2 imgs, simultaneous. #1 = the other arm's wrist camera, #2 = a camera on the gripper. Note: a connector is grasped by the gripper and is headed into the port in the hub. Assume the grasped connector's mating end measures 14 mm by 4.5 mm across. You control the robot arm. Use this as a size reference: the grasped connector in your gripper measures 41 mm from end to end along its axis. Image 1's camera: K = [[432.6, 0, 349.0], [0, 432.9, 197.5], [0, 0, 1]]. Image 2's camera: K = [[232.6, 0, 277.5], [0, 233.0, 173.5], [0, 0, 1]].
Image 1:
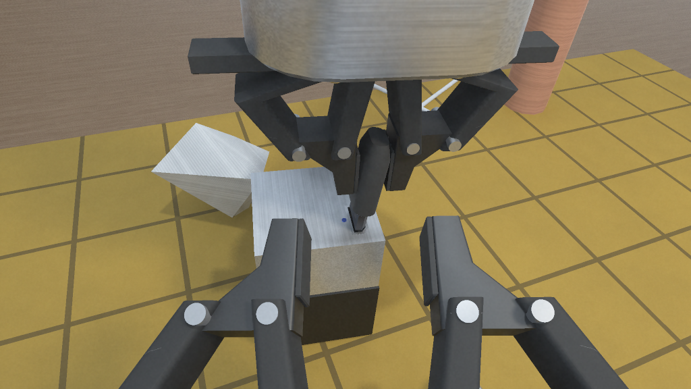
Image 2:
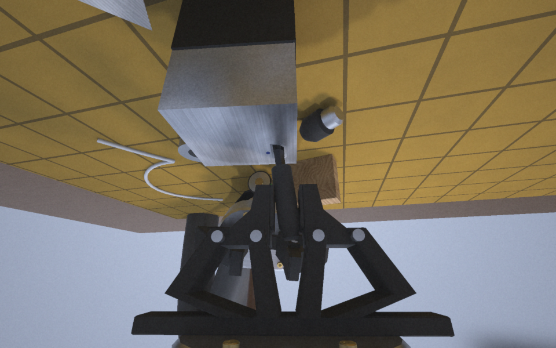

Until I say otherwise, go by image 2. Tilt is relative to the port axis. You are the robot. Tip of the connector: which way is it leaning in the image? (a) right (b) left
b
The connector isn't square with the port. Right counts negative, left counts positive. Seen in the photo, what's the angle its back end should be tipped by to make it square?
7°
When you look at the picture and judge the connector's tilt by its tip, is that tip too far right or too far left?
The tip is too far left.
